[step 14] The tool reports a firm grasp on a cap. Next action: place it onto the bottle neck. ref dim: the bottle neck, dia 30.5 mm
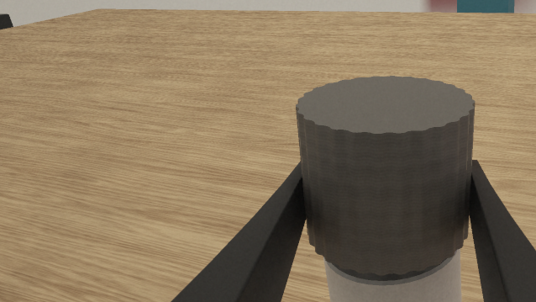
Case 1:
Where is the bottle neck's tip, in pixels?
(391, 237)
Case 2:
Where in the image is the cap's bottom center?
(388, 225)
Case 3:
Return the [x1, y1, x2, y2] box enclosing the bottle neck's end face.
[325, 203, 456, 280]
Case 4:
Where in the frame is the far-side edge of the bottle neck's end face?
(387, 204)
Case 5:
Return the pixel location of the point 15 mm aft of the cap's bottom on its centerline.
(387, 163)
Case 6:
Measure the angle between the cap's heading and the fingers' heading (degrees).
90.0
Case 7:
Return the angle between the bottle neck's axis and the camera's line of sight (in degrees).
55.7
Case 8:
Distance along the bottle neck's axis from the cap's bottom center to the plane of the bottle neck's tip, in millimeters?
3 mm
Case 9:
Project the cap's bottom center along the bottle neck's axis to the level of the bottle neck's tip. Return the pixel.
(389, 238)
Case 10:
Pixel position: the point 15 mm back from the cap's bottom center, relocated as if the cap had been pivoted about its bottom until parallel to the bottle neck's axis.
(382, 164)
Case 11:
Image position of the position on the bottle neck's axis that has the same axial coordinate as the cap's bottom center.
(389, 224)
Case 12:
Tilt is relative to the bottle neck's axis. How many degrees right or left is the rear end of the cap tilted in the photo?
3.6° right.
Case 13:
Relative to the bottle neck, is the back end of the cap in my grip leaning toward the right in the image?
Yes
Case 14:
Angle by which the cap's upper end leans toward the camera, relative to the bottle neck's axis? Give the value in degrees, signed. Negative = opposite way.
-0.7
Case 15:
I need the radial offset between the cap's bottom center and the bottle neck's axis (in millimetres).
0
